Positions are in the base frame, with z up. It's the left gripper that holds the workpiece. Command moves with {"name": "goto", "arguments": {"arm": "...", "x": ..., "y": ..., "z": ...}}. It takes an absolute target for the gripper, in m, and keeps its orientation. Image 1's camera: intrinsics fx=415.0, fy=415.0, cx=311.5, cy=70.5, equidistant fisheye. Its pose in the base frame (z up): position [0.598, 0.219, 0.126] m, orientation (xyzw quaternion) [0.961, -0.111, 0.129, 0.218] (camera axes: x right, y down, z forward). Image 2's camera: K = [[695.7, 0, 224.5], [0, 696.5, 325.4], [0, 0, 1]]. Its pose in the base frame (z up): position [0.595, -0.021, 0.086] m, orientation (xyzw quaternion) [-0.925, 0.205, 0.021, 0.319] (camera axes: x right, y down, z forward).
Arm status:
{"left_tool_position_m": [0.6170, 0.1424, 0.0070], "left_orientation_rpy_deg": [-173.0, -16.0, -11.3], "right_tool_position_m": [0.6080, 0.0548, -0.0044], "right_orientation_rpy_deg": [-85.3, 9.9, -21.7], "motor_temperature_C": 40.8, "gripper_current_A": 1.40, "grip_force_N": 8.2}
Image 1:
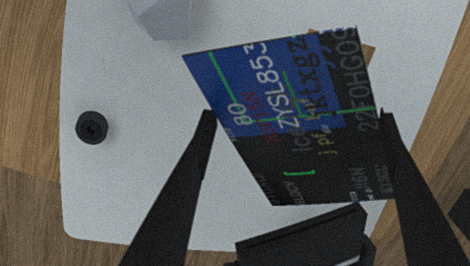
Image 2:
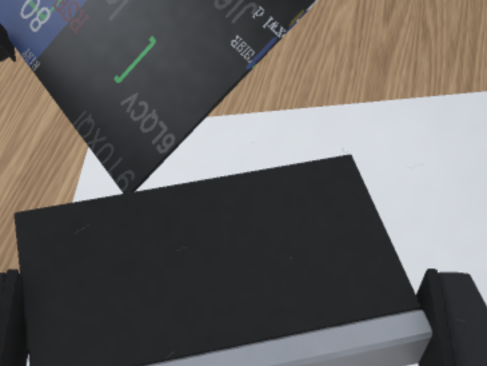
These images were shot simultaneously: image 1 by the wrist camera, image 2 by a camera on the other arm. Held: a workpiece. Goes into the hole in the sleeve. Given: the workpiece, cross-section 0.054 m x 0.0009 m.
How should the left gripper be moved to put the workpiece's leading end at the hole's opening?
{"name": "goto", "arguments": {"arm": "left", "x": 0.6030, "y": 0.1262, "z": 0.0013}}
